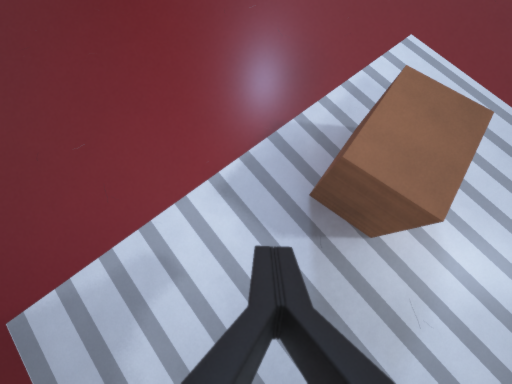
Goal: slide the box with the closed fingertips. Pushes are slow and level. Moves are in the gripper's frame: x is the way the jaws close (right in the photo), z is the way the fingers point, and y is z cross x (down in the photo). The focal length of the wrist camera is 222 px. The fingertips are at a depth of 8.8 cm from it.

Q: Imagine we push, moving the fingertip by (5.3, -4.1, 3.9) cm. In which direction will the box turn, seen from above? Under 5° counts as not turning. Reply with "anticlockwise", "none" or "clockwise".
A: clockwise

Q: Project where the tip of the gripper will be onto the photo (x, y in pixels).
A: (380, 144)
